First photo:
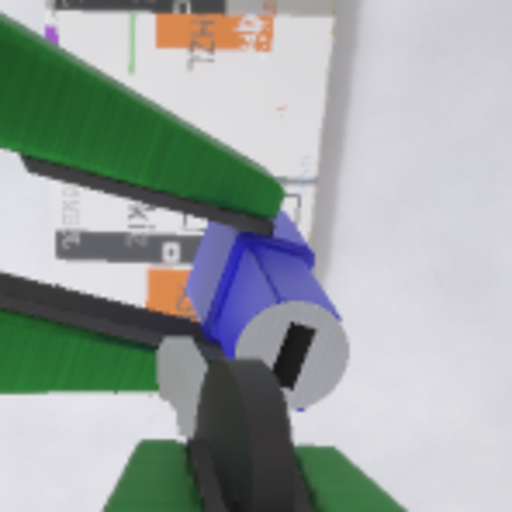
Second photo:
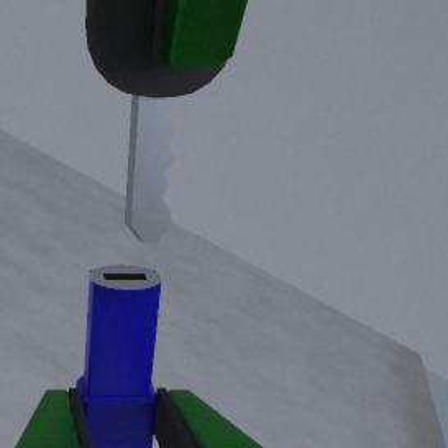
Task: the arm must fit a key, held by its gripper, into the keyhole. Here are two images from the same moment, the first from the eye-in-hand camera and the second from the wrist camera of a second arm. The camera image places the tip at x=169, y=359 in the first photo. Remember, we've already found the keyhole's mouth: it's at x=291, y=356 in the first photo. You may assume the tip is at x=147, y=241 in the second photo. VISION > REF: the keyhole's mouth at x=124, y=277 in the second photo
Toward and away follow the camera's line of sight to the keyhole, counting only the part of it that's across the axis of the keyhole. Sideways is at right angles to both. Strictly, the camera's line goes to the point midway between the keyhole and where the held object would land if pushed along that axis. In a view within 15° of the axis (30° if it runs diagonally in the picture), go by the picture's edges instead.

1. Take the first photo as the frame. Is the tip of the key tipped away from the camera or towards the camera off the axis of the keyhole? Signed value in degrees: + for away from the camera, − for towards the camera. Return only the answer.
-3
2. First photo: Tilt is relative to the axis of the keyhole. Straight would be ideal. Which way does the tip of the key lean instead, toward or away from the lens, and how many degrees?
Toward the lens, 3°
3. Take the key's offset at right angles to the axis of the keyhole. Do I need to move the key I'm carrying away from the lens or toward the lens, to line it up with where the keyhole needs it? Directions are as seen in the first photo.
I need to move it away from the lens.
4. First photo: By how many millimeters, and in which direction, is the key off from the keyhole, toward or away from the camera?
10.3 mm toward the camera
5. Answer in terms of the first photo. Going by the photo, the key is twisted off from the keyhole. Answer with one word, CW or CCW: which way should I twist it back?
CW
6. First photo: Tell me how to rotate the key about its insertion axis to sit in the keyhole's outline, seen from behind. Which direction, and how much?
Clockwise, 15 degrees
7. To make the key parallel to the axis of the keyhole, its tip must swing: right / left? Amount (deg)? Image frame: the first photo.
Right, 4 degrees
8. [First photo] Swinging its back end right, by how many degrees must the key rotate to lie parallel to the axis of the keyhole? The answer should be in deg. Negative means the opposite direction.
-4
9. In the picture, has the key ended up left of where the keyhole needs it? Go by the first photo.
Yes
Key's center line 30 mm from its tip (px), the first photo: x=232, y=473
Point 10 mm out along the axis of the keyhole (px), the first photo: x=307, y=386
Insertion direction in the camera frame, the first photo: [-0.01, -0.40, 0.92]
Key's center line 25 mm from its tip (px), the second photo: x=159, y=72
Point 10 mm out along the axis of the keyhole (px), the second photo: x=129, y=223
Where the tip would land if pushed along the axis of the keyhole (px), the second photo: x=141, y=310
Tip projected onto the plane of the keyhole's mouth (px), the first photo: x=157, y=323
